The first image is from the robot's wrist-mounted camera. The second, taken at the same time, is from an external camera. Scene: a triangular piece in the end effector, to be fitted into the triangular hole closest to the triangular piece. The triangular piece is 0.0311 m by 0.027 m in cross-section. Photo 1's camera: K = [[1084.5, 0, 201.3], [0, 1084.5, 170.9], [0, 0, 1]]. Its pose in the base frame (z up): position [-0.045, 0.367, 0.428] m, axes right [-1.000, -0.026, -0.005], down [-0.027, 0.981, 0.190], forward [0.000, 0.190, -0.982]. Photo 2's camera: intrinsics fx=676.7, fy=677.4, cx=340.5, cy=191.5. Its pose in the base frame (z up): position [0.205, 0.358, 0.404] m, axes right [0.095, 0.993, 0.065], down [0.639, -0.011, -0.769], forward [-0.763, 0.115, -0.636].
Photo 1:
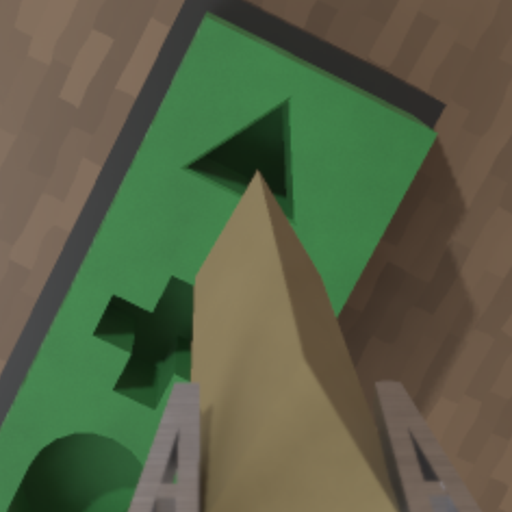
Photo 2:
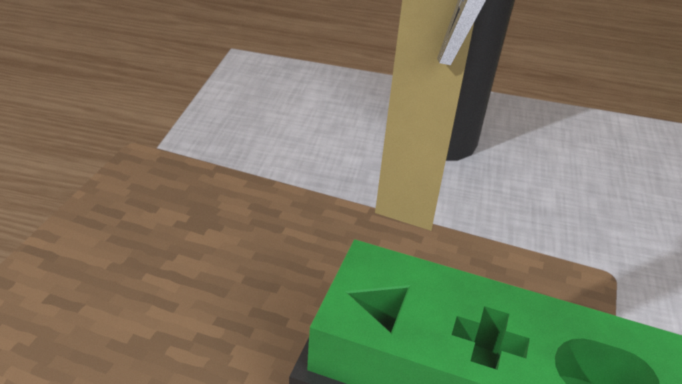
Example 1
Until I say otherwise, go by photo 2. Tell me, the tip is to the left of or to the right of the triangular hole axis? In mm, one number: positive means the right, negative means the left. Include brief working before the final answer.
Tip at (408, 211), triangular hole at (382, 302)
Gap along the axis ≈ 75.8 mm
Pushed straight in, it lands at (392, 306)
Its miss has a component of 9.9 px to the right
Scale that way ≈ 1.67 px/mm
Offset = 9.9 / 1.67 = 5.9 mm
So: +5.9
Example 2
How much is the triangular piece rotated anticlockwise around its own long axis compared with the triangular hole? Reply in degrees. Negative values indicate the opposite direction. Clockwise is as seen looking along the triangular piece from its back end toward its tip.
+27
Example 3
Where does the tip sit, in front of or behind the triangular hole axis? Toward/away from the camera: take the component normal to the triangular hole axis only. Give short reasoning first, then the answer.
Tip at (408, 211), triangular hole at (382, 302)
Gap along the axis ≈ 75.8 mm
Pushed straight in, it lands at (392, 306)
Its miss has a component of 1.6 px toward the viewer
Scale that way ≈ 1.25 px/mm
Offset = 1.6 / 1.25 = 1.3 mm
So: In front
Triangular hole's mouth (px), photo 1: (256, 164)
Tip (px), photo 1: (258, 242)
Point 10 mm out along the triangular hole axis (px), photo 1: (258, 170)
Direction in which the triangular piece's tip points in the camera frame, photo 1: [0.01, -0.19, 0.98]
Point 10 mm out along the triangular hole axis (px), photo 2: (384, 291)
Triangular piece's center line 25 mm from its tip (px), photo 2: (414, 174)
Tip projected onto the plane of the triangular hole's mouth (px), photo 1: (247, 180)
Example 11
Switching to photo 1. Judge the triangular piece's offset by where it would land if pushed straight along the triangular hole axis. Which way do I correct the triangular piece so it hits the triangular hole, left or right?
right
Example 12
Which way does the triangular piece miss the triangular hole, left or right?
left
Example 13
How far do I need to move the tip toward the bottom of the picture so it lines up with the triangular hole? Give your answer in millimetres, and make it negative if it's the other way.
-5.3
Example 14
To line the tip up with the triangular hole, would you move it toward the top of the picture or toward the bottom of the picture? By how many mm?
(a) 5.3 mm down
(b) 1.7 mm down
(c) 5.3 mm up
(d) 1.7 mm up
c
